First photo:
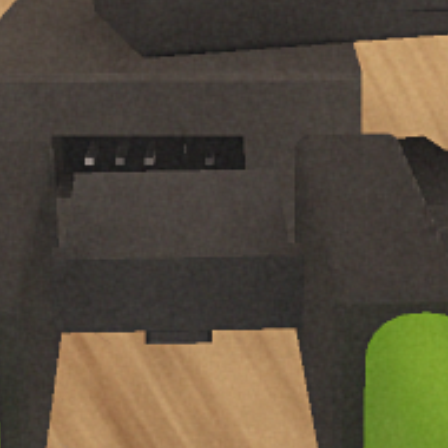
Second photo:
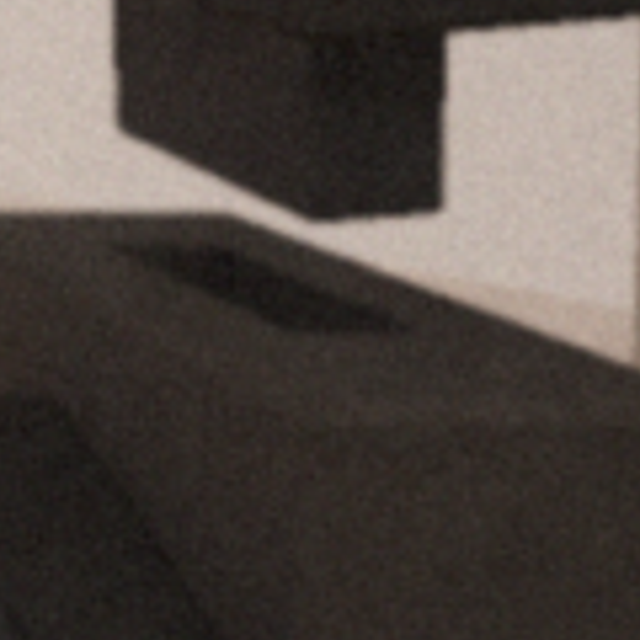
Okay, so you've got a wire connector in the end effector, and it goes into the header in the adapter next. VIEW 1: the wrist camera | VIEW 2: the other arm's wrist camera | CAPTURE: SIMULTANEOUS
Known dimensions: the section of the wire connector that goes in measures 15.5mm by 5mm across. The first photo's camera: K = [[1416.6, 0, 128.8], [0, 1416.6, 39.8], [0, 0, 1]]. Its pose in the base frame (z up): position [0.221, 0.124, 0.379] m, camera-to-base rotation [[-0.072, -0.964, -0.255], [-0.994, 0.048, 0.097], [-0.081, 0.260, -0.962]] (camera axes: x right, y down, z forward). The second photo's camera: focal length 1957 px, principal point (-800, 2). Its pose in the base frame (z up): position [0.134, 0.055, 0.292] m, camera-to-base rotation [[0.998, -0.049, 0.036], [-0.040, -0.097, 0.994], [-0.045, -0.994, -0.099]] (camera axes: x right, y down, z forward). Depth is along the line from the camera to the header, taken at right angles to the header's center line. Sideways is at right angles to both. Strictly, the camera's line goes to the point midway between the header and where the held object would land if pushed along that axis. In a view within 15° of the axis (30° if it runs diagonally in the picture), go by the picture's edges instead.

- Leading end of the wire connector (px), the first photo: (175, 199)
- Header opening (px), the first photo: (147, 166)
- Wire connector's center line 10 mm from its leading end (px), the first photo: (176, 255)
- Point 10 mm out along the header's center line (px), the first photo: (137, 207)
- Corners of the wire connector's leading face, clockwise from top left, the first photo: (75, 171), (274, 167), (274, 226), (77, 230)
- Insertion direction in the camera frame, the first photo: [0.09, -0.22, 0.97]
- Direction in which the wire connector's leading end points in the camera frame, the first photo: [0.02, -0.30, 0.95]
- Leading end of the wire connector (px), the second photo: (263, 171)
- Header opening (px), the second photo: (247, 283)
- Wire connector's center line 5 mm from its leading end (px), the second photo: (263, 51)
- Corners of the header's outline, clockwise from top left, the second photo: (98, 243), (214, 243), (427, 332), (287, 332)
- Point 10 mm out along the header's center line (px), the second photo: (259, 48)
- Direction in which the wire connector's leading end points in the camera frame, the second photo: [0.08, 0.98, 0.16]
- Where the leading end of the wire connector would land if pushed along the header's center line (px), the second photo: (256, 298)
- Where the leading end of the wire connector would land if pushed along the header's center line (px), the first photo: (178, 178)
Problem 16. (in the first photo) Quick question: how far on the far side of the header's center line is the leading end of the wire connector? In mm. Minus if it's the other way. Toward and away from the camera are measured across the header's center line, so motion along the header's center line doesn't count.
0
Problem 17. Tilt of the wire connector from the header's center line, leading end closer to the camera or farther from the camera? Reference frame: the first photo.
Closer
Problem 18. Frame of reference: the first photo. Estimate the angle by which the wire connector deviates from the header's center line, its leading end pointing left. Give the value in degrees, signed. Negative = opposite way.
5
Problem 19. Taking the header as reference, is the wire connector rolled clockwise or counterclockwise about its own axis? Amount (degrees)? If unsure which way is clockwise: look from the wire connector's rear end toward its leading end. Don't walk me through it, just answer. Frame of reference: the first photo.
0 degrees
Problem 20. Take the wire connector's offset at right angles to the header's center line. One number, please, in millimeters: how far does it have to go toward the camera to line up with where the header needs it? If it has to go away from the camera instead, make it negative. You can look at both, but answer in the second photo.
-3 mm
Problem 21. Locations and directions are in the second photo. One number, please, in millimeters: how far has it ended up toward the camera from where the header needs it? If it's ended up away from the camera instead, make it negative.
+3 mm
